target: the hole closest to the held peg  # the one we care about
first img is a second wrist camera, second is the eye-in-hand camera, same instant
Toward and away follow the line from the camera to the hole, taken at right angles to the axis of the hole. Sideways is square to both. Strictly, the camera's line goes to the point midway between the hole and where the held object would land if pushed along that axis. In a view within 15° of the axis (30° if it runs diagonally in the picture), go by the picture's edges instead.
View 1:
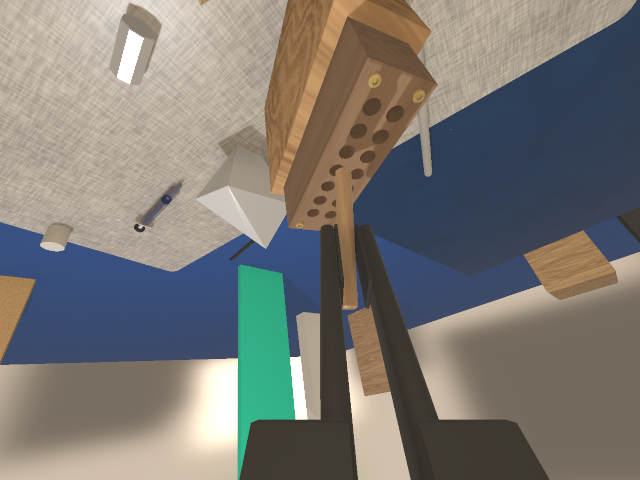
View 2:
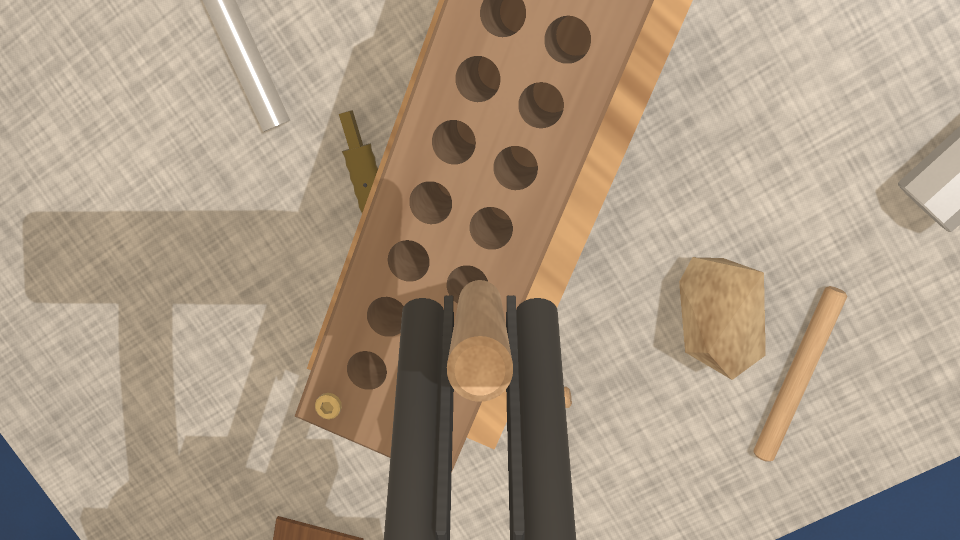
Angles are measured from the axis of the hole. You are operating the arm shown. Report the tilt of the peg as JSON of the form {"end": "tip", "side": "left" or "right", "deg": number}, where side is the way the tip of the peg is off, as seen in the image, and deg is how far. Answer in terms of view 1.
{"end": "tip", "side": "right", "deg": 11.5}
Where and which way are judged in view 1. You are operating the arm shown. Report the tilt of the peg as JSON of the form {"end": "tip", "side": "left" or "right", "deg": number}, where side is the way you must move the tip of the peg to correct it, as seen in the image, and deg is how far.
{"end": "tip", "side": "left", "deg": 11.5}
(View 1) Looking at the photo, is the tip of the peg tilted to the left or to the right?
To the right.
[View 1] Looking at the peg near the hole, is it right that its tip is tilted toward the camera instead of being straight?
Yes
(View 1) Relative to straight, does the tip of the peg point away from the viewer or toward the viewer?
toward
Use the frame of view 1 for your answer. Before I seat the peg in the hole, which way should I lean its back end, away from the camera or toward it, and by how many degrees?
Toward the camera, by 7.4 degrees.
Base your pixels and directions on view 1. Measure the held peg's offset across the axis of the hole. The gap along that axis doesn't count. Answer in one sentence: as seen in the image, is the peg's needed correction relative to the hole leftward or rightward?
Its needed correction is rightward.
